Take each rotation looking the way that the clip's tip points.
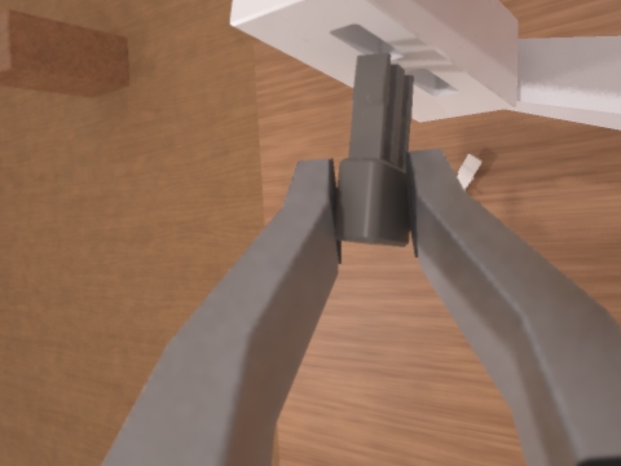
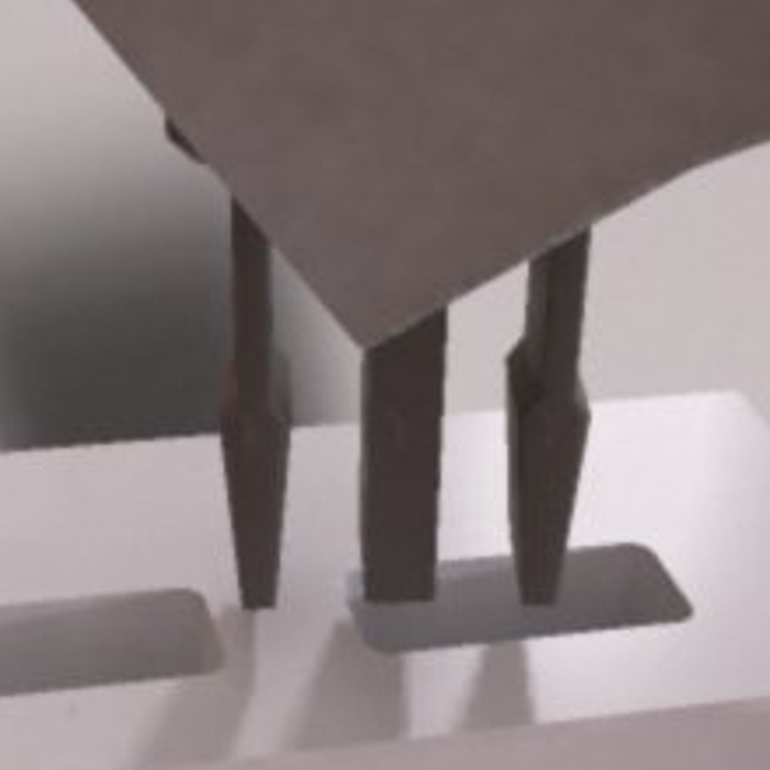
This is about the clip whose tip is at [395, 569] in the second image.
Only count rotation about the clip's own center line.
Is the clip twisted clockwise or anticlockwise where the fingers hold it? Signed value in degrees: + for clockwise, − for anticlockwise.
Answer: -23
